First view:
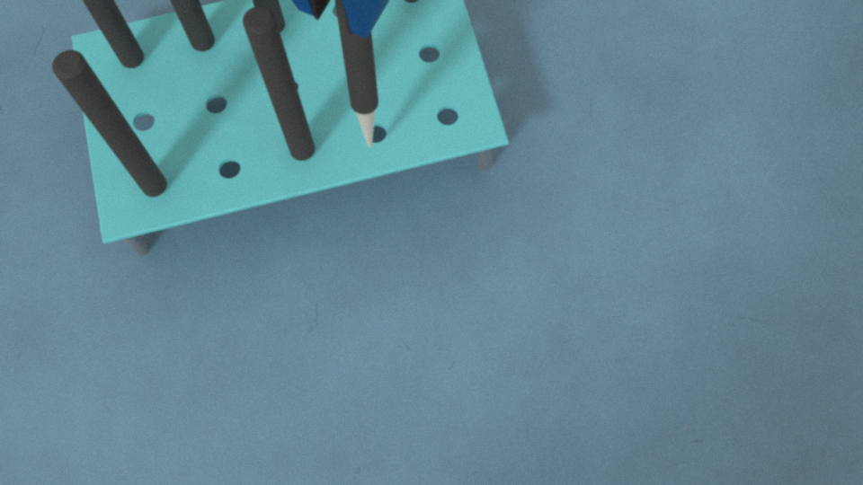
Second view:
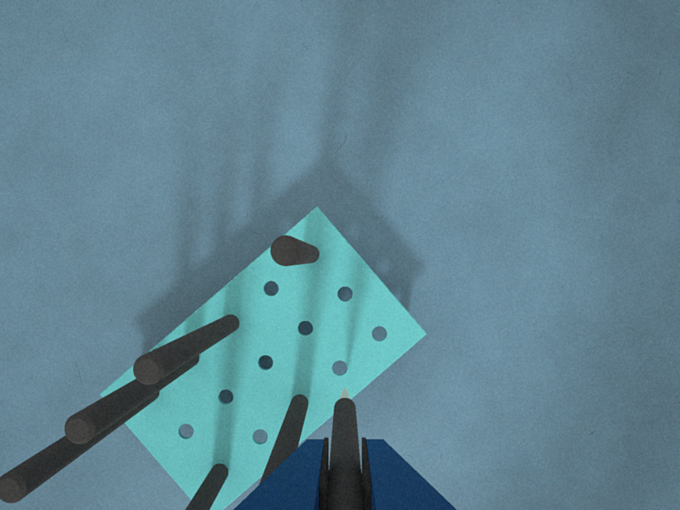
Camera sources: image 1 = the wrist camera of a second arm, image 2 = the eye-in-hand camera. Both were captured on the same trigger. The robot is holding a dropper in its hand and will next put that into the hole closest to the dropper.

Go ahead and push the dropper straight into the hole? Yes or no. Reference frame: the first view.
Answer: No. Tilt the dropper's tail end 2° nearer to the camera, pivoting on its tip. Shift the dropper 2.4 mm to the right and 6.9 mm further from the camera. Then slide it straight in.
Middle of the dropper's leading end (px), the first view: (369, 145)
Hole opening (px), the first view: (375, 133)
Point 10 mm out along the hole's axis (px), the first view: (373, 118)
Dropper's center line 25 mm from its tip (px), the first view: (364, 102)
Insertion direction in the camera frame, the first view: [0.02, 0.35, 0.94]
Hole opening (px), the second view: (339, 368)
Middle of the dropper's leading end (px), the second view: (344, 388)
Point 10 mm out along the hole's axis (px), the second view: (339, 374)
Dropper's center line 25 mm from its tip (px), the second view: (344, 408)
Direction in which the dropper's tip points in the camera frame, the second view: [0.00, 0.05, 1.00]
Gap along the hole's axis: 6.0 mm
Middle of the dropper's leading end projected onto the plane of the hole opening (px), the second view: (344, 384)
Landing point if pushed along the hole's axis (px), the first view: (371, 154)
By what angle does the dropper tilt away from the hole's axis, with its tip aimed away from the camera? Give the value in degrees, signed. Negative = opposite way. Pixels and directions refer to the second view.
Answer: 3
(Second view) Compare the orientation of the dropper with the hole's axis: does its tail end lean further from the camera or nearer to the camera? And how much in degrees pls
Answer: Nearer, 3°
